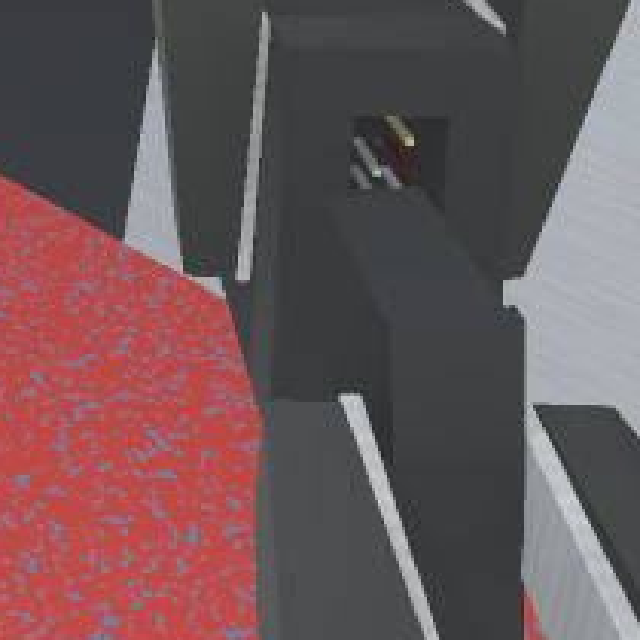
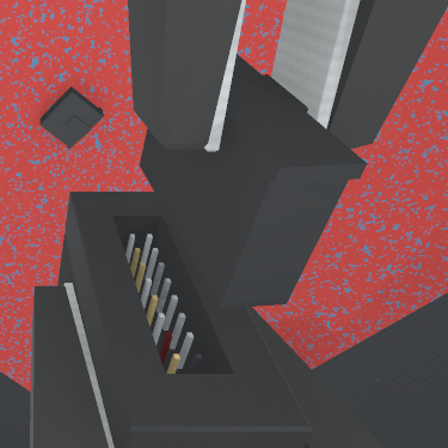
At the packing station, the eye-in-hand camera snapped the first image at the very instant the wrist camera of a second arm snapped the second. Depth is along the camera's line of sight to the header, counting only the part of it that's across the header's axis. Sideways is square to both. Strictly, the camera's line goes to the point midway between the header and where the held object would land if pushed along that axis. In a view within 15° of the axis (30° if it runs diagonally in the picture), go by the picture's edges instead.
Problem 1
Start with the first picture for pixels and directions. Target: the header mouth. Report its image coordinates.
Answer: (392, 254)
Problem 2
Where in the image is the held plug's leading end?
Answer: (370, 332)
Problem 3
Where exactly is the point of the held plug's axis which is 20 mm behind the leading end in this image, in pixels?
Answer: (444, 485)
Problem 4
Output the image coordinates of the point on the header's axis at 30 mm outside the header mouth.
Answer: (513, 459)
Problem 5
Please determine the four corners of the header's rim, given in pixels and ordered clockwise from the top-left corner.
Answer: (354, 116), (449, 117), (430, 387), (338, 386)
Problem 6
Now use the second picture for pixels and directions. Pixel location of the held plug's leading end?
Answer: (200, 225)
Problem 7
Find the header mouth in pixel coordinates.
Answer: (163, 282)
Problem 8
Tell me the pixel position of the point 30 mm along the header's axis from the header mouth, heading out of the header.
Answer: (211, 118)
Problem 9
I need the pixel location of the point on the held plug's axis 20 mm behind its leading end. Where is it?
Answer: (237, 111)
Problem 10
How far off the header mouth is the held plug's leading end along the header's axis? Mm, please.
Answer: 9.4 mm
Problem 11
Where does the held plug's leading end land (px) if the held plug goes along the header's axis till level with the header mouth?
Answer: (186, 268)
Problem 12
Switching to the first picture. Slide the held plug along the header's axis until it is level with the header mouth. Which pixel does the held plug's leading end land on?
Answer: (344, 279)
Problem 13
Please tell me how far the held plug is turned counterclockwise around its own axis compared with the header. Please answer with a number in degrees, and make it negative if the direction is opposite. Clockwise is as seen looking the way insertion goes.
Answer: 4.0
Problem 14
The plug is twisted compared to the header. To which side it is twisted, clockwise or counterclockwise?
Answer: Counterclockwise
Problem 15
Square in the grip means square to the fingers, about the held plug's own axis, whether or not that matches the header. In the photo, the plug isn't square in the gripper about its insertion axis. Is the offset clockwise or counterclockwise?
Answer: Counterclockwise
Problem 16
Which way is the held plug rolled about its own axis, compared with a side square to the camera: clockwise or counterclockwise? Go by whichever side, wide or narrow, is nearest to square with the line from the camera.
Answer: clockwise
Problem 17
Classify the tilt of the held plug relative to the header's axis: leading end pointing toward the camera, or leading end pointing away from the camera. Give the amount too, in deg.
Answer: 0.0 deg
